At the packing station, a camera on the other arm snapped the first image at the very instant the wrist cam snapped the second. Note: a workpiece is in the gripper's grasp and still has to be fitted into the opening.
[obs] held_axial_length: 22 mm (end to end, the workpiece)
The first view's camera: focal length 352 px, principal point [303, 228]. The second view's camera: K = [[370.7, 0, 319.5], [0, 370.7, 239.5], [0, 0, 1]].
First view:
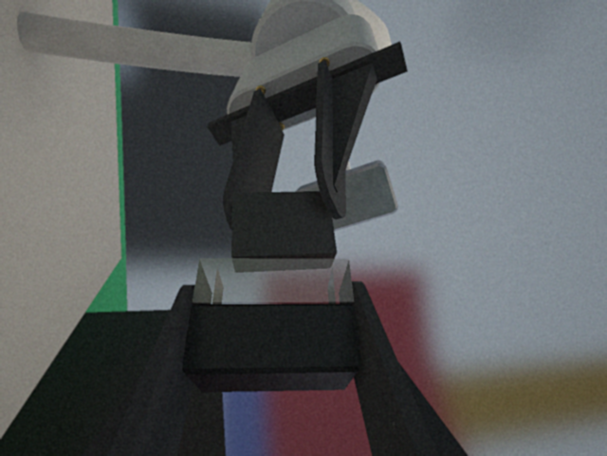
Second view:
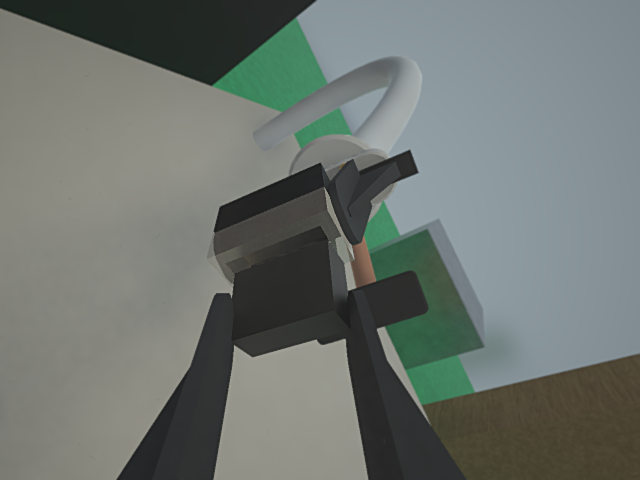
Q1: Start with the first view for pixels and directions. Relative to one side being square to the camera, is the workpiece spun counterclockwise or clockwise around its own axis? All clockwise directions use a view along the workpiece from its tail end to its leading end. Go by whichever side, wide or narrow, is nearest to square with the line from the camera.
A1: Counterclockwise
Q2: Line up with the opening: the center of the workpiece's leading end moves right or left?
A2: Left
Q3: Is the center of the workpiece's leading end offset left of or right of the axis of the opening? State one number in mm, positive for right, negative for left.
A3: +3
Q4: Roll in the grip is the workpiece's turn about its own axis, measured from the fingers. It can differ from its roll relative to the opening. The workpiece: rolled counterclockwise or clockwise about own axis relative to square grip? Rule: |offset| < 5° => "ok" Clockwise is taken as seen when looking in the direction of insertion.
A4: Counterclockwise
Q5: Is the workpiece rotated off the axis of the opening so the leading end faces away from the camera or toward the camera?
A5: Away
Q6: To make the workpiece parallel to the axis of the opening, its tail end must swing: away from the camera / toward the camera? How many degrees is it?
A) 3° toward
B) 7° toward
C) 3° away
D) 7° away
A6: D
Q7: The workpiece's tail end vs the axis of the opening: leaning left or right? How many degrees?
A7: 4° left
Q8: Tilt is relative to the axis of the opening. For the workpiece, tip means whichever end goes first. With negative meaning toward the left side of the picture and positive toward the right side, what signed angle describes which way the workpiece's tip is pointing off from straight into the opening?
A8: +4°
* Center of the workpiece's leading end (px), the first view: [284, 263]
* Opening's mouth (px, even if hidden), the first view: [275, 277]
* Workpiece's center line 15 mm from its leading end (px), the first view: [281, 219]
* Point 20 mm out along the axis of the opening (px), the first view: [276, 221]
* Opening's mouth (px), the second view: [281, 259]
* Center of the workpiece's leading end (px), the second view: [289, 267]
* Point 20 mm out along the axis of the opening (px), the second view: [280, 311]
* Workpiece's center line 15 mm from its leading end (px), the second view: [289, 312]
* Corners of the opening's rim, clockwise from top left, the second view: [225, 263], [320, 225], [337, 256], [248, 289]
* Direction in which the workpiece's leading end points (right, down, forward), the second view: [-0.06, -0.74, 0.67]
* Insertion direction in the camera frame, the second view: [-0.06, -0.64, 0.77]
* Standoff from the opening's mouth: 4 mm
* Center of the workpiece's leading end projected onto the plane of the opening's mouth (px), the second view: [289, 256]
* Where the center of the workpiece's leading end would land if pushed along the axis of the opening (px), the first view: [284, 277]
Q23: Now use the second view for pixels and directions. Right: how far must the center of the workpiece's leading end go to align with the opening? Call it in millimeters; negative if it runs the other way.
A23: -2
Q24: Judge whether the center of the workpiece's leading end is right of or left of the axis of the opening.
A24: Right
